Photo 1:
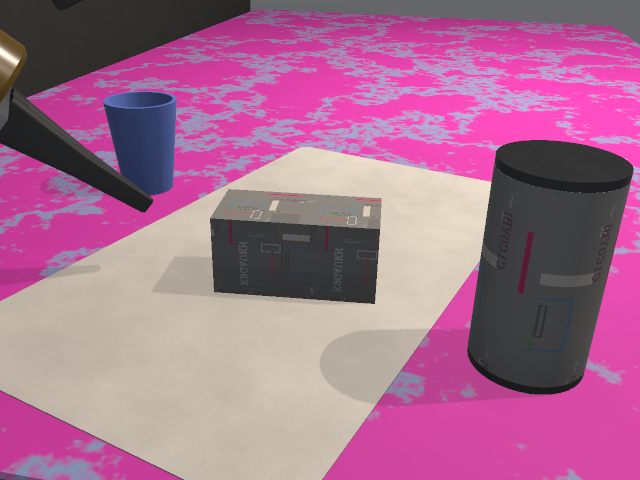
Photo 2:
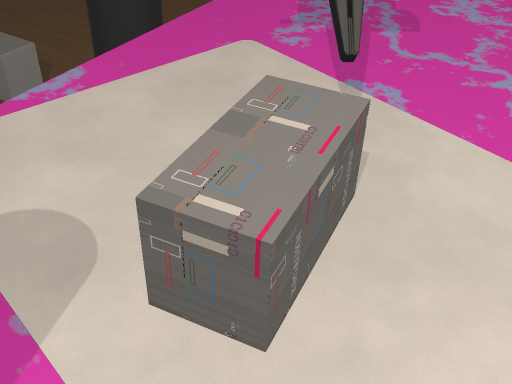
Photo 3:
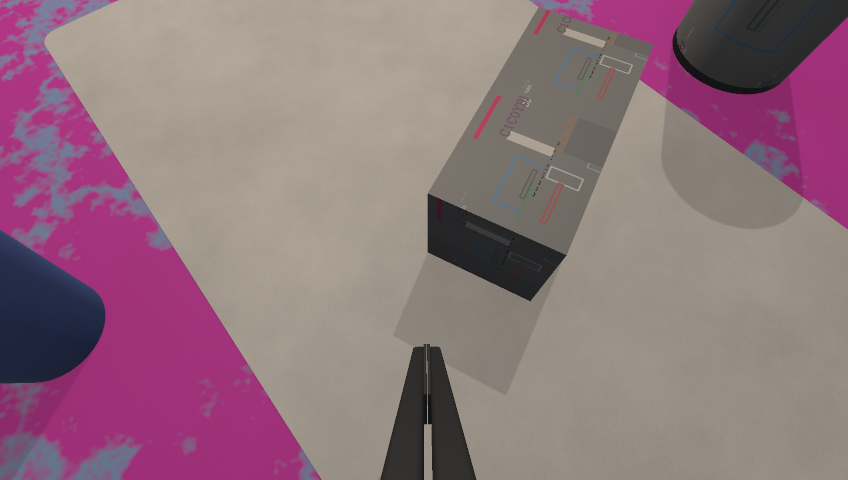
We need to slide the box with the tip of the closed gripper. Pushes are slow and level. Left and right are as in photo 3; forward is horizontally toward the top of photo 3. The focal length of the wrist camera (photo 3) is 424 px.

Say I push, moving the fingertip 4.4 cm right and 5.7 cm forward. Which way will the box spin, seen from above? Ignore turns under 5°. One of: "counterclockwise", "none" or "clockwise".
counterclockwise

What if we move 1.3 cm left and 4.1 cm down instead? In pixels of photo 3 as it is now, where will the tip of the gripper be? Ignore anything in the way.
(394, 374)

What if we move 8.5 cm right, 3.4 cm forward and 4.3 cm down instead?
(621, 293)
